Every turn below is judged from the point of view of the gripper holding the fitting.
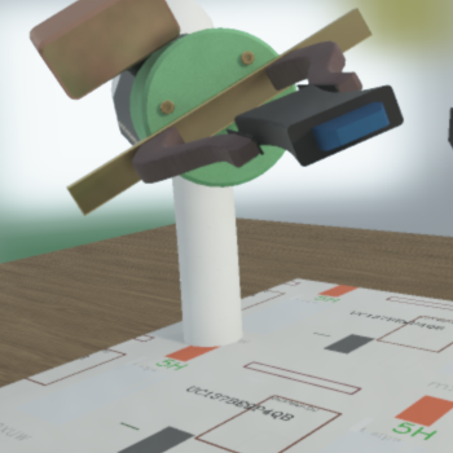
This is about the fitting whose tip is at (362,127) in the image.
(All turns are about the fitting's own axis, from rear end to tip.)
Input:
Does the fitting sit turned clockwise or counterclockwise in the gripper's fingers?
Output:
counterclockwise
